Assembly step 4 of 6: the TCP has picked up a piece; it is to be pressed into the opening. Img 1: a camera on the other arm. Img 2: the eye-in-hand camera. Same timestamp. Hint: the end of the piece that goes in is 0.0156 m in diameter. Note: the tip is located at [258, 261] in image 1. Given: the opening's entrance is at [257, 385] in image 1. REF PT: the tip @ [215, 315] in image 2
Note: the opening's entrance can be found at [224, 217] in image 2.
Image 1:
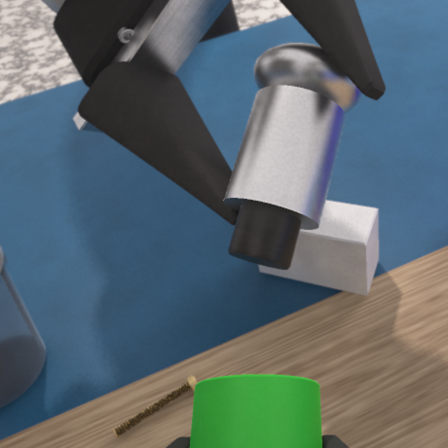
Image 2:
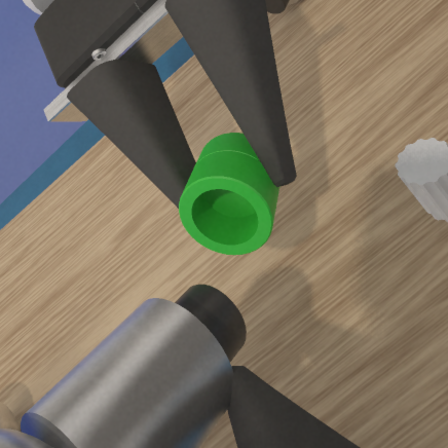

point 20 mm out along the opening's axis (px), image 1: [259, 288]
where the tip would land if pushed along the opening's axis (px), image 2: [238, 229]
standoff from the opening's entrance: 28.4 mm
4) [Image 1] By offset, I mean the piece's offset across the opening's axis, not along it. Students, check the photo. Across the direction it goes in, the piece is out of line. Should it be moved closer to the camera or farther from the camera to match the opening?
Closer
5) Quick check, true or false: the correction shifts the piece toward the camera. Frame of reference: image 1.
True
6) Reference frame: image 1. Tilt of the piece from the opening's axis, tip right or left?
left
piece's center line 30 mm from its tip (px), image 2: [119, 426]
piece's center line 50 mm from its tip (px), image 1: [308, 80]
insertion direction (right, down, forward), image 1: [0.01, 0.85, -0.53]
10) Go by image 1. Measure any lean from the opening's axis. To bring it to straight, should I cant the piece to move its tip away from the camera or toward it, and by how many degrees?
Tip toward the camera, 16.3°
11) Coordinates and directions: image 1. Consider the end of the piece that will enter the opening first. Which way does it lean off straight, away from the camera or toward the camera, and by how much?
Away from the camera, 16.3°
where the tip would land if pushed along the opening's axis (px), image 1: [255, 389]
